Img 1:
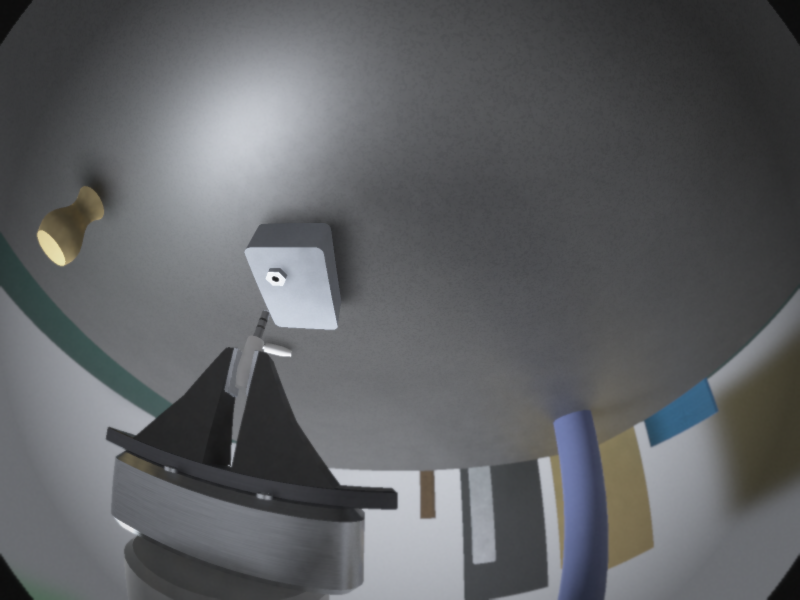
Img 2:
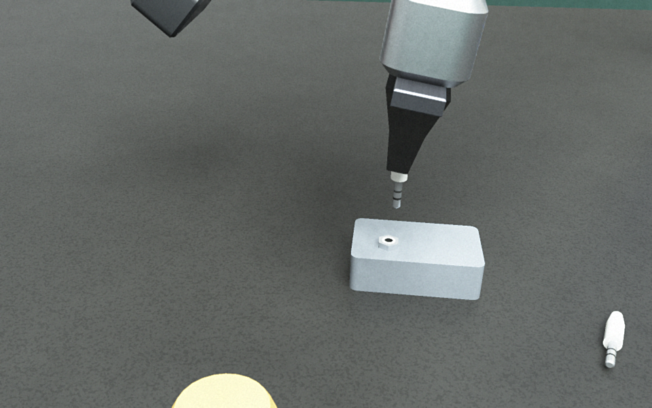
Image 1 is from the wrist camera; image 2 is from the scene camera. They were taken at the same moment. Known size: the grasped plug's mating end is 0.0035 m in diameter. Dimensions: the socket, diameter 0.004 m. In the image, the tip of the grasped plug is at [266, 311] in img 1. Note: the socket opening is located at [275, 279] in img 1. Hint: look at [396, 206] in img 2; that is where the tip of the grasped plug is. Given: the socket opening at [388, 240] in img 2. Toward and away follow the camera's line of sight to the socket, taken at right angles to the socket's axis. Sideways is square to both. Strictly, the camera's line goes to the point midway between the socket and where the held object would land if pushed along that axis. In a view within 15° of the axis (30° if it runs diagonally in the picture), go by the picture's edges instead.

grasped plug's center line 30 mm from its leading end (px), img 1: [243, 377]
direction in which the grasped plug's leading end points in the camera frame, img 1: [0.05, -0.77, 0.64]
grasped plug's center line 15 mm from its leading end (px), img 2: [399, 176]
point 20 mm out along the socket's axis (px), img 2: [391, 200]
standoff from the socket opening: 16.8 mm
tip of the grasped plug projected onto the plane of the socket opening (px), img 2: [393, 240]
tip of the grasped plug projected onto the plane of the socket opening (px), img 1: [277, 282]
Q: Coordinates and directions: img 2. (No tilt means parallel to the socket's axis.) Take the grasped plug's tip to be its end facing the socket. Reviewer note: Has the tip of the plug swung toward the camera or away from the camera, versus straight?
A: The tip has swung 3° away from the camera.
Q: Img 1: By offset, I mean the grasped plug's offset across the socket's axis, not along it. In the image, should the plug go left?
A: Yes
